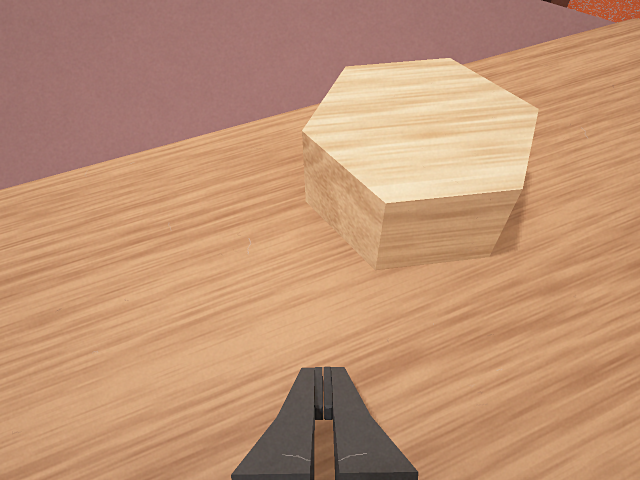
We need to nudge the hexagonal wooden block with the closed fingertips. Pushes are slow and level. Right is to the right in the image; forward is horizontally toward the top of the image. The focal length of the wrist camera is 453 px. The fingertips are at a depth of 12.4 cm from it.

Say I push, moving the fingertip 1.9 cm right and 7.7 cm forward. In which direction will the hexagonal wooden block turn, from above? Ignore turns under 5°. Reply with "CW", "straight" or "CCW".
CW
